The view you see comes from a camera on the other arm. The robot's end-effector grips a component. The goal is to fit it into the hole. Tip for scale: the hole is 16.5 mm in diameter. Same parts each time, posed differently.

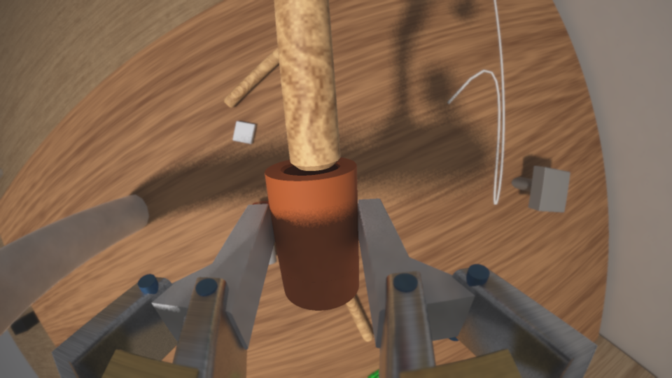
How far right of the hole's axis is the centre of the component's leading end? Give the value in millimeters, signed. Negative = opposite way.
1.7
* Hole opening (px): [310, 166]

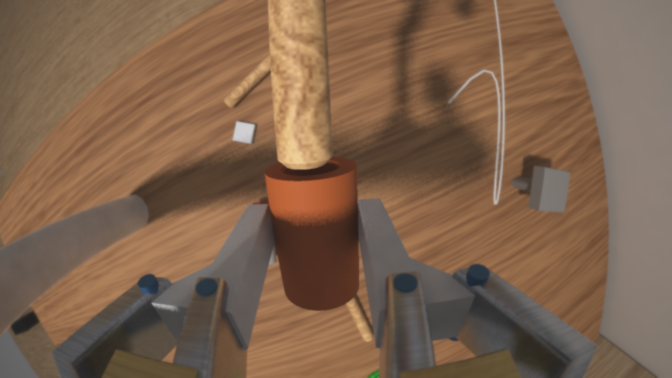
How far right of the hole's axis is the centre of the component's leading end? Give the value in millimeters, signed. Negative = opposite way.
-1.3
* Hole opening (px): [310, 166]

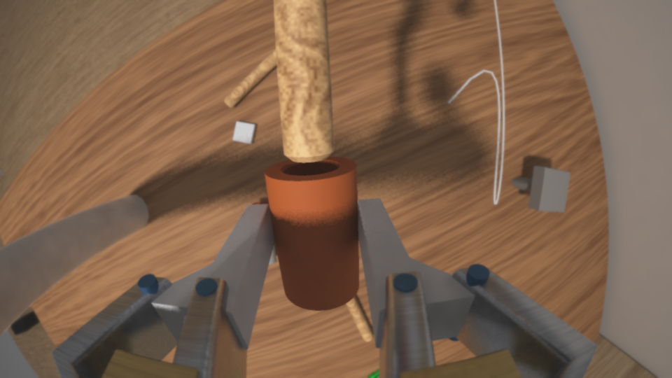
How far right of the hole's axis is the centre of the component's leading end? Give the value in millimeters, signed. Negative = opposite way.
0.0
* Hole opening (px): [310, 166]

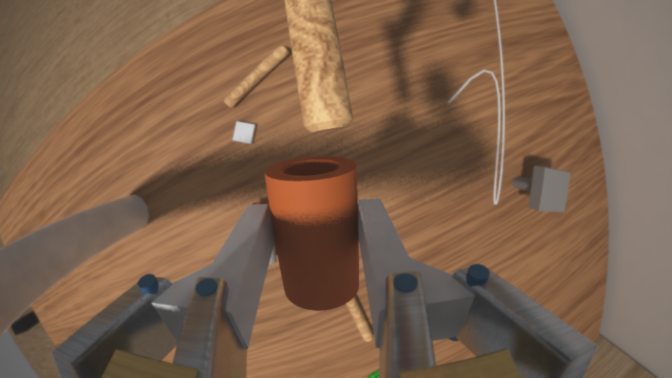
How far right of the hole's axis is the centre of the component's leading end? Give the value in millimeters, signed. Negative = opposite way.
6.5
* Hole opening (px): [310, 166]

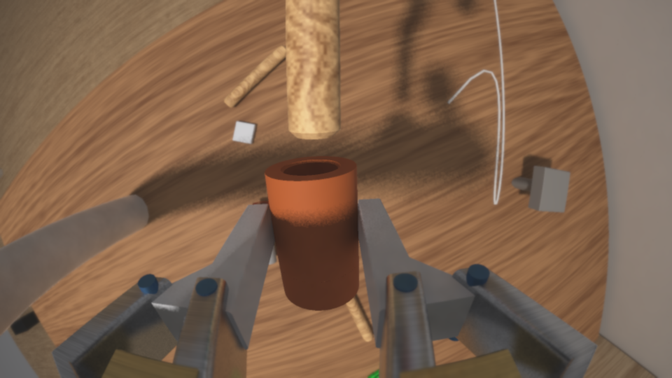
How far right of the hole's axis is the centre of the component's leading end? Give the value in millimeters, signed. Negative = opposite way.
2.0
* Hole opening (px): [310, 166]

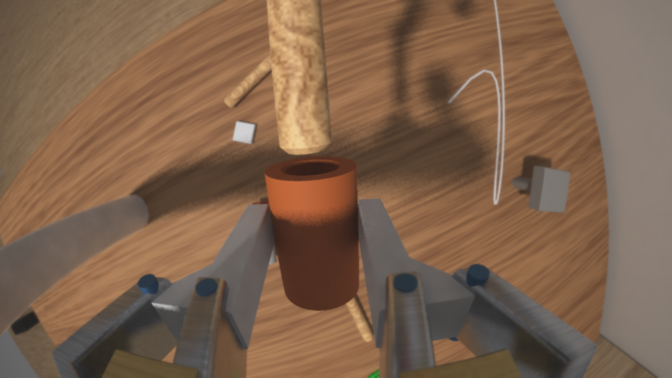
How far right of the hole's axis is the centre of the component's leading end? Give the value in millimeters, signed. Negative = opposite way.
-0.8
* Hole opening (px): [310, 166]

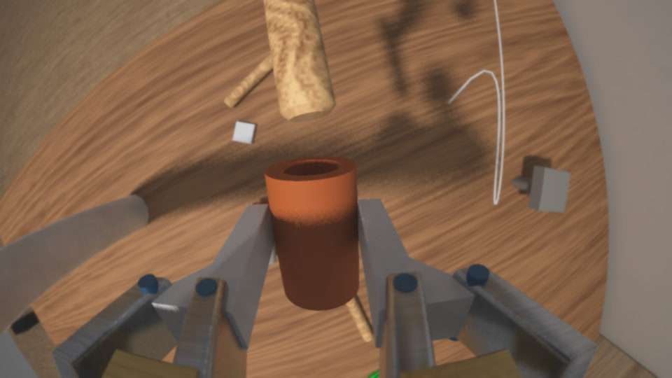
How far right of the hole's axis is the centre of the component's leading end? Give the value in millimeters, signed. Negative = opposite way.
0.8
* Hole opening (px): [310, 166]

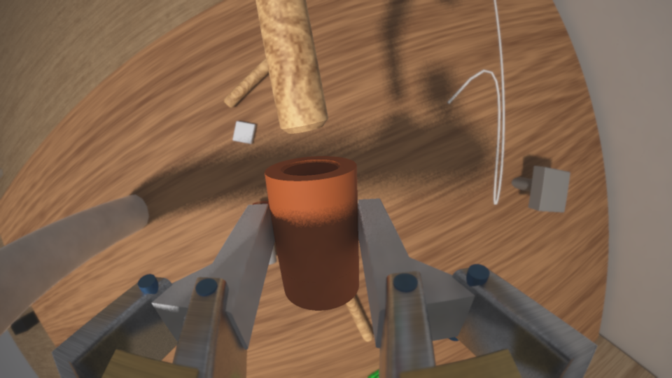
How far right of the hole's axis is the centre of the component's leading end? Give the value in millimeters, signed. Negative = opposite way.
-0.6
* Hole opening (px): [310, 166]
